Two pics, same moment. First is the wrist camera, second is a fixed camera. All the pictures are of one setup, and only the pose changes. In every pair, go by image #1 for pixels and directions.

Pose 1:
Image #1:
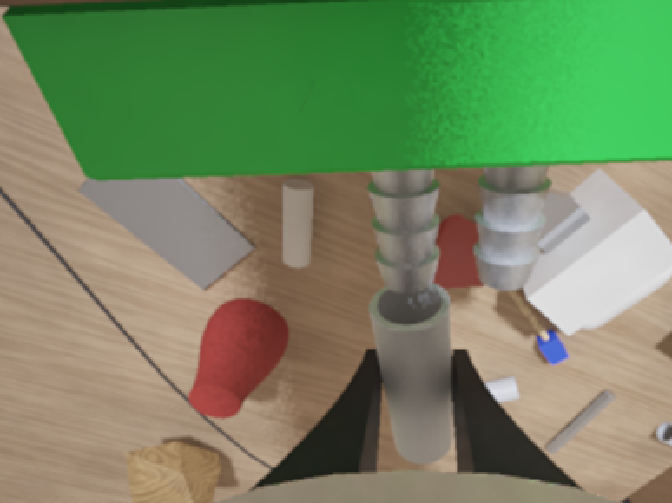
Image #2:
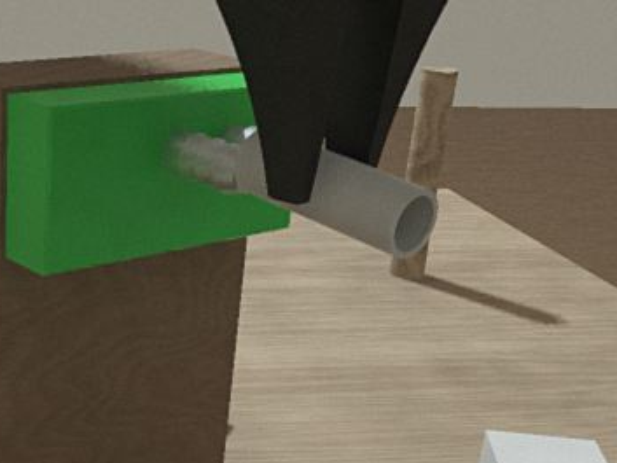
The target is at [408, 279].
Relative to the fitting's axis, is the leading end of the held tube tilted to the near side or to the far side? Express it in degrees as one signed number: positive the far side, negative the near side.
-5
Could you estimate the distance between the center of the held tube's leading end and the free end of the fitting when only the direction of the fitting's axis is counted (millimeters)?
2.7

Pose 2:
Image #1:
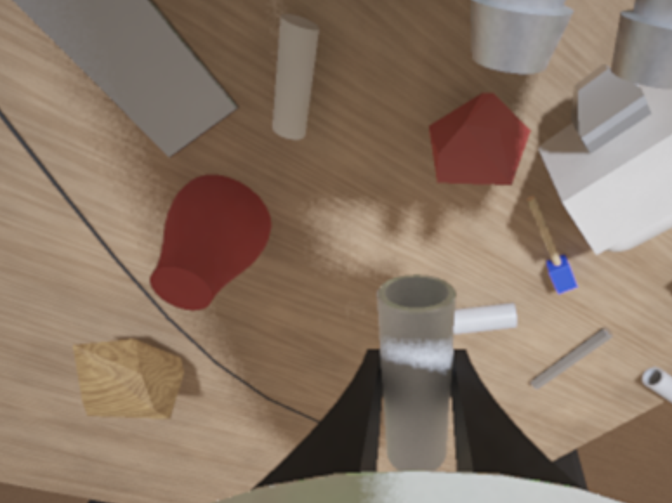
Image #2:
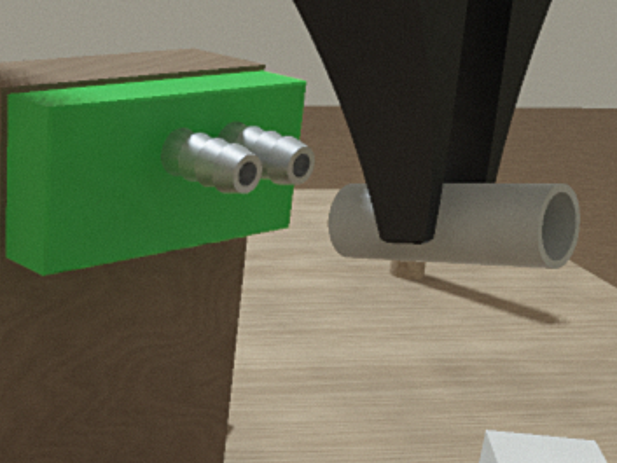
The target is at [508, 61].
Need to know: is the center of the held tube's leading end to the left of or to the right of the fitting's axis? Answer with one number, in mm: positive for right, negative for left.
-8.3
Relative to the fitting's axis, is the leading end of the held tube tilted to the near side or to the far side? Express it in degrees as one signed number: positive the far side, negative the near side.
12
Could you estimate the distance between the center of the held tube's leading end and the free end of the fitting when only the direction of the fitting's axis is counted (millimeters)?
41.1

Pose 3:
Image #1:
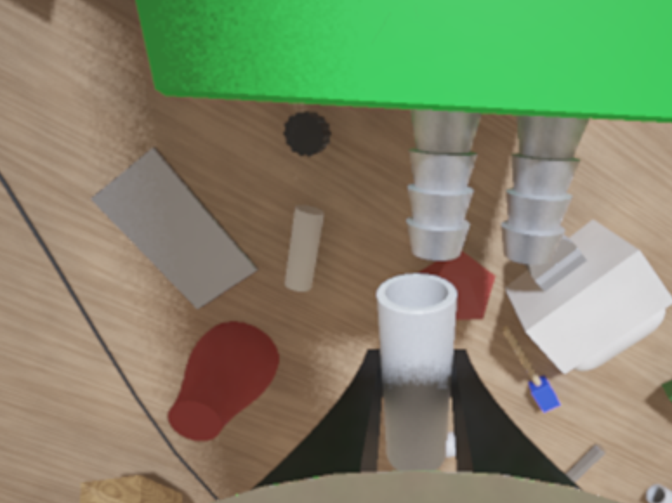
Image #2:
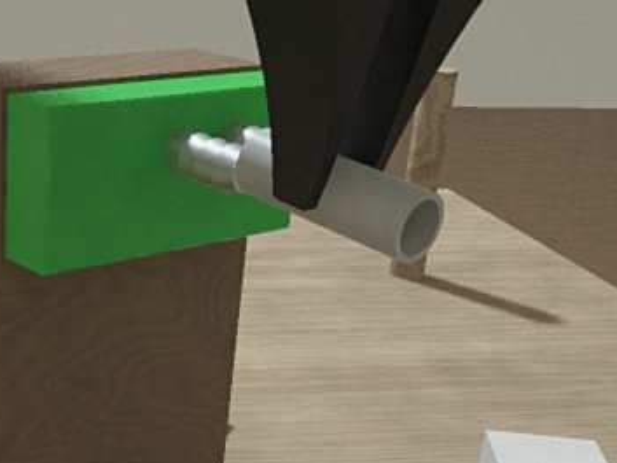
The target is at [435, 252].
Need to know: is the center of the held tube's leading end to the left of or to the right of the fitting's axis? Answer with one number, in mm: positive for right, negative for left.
-3.3
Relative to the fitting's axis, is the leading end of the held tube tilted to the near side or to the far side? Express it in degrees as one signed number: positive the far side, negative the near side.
-5
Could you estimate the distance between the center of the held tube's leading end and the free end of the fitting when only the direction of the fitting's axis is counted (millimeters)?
6.7
